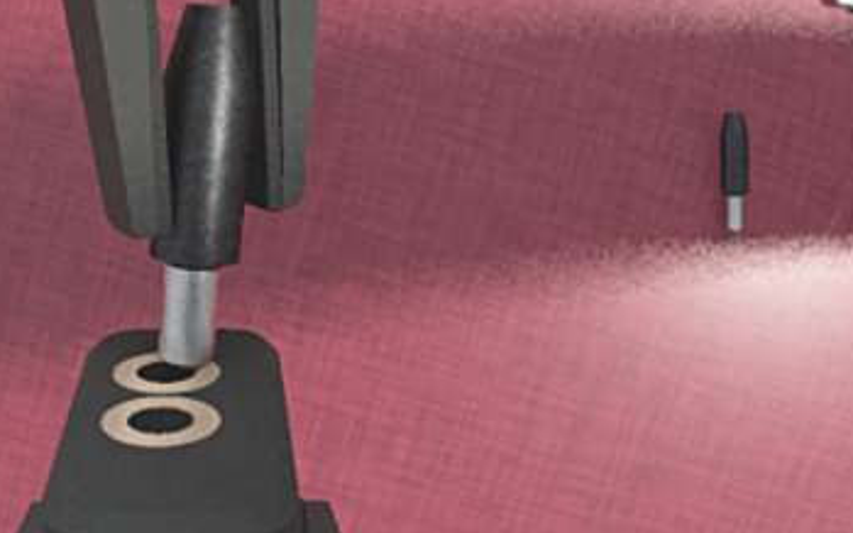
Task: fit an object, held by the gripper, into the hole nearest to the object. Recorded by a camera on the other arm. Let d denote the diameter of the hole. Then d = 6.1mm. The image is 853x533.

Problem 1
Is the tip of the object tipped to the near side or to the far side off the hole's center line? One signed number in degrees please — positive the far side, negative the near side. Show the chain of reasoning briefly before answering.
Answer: If it were straight, the object would be seen about 68° from end-on
It's seen about 73° from end-on
Its back end leans 73 - 68 = 5° to the far side, so its tip points to the near side
=> -5
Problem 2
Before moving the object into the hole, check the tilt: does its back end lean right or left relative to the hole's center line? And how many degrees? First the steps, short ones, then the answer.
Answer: Tip at (184, 364)
30 mm back along its center line: (211, 61)
If it were straight, that would be at (178, 62)
The difference has a component of 33.1 px right
At about 10.7 px/mm, that's 33.1 / 10.7 = 3.1 mm
Its back end leans asin(3.1 / 30) = 6° that way, so its tip points left
=> Right, 6°
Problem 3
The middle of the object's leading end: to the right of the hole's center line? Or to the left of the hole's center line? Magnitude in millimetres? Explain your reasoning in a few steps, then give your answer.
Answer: Tip at (184, 364), hole at (166, 372)
Gap along the axis ≈ 0.4 mm
Pushed straight in, it lands at (184, 368)
Its miss has a component of 18.6 px right
Scale that way ≈ 10.03 px/mm
Offset = 18.6 / 10.03 = 1.9 mm
=> Right, 1.9 mm
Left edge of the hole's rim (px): (135, 373)
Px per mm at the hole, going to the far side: 3.8
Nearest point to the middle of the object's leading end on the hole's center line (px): (166, 368)
